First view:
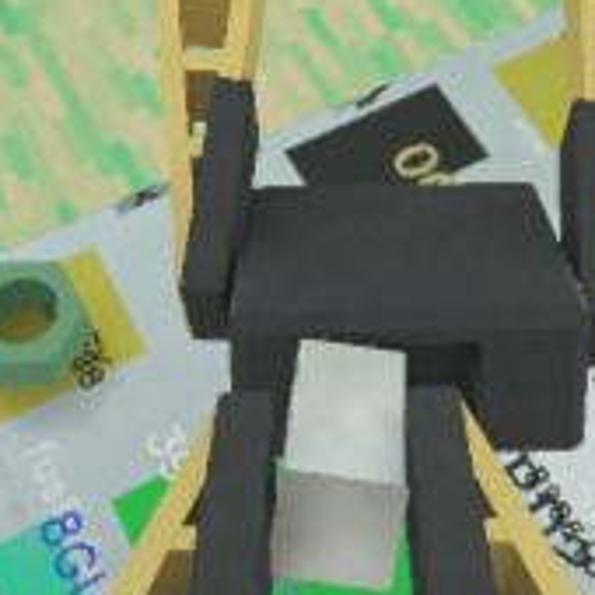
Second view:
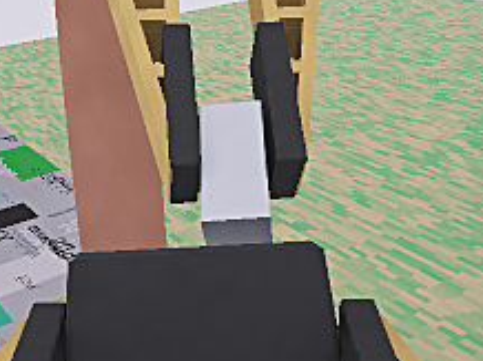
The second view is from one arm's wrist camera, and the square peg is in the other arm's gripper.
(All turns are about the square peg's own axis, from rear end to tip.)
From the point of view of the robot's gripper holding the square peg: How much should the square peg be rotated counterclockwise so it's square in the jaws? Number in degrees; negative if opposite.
+9
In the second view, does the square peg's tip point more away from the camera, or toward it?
Toward
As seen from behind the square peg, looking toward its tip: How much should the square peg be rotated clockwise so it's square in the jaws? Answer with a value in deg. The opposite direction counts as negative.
-9
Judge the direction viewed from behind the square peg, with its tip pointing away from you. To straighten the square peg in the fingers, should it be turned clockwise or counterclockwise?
Counterclockwise
